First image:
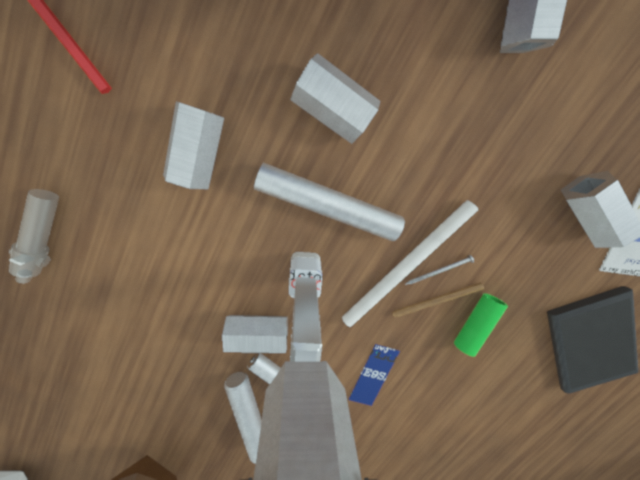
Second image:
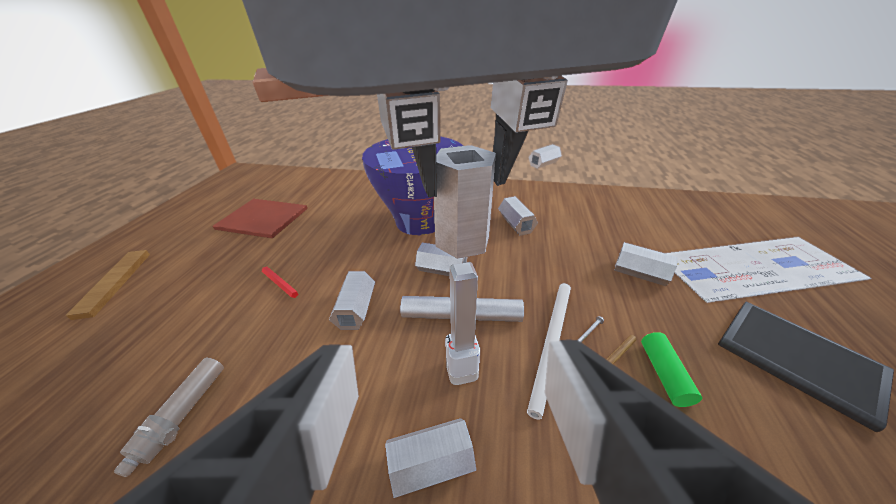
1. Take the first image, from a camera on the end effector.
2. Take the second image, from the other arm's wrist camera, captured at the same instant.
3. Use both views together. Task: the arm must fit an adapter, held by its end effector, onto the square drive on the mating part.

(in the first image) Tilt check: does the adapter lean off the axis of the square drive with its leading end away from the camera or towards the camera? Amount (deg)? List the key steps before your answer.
Leading end at [305, 388]
20 mm back along its center line: [306, 445]
If it were straight, that would be at [305, 445]
The difference has a component of 0.1 px towards the camera
At about 2.51 px/mm, that's 0.1 / 2.51 = 0.0 mm
Its back end leans asin(0.0 / 20) = 0° that way
=> 0°
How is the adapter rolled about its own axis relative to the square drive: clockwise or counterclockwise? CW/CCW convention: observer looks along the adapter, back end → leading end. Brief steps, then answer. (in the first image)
Across its leading end, its midline runs from [268, 389] to [342, 388]
Matched to the square drive, that would run from [268, 387] to [342, 390]
So it's rolled about 4° counterclockwise
=> Counterclockwise
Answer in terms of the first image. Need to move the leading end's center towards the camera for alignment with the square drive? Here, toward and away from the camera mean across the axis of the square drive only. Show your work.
The first image: leading end at [305, 388], square drive at [305, 359]
The second image: leading end at [462, 242], square drive at [463, 268]
Let g be the gap along the axis, d the offset away from the first image's camera, and s the offset to the right in the first image
s ≈ 0.0 mm
In the first image it looks 9.6 mm out along the axis: 0.66 g + 0.75 d = 9.6
In the second image it looks 13.3 mm out along the axis: 0.75 g - 0.62 d + 0.22 s = 13.3
Solving: g = 16.4 mm, d = -1.6 mm
=> No
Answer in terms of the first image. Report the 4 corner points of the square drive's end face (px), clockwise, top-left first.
[293, 348], [319, 349], [317, 370], [292, 368]
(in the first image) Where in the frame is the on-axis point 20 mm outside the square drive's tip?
[305, 401]
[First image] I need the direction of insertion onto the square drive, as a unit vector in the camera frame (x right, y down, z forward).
[-0.01, -0.31, 0.95]
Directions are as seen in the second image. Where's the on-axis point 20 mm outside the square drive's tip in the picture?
[463, 237]
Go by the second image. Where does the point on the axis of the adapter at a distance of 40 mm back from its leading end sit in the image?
[464, 165]
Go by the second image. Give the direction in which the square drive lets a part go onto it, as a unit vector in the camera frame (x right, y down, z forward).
[0.02, 0.79, 0.62]
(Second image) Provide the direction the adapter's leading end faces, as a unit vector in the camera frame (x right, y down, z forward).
[0.01, 0.79, 0.61]
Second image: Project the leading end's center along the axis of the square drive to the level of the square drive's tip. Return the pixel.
[462, 266]
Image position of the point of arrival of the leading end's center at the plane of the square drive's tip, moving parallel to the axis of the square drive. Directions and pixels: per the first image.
[305, 356]
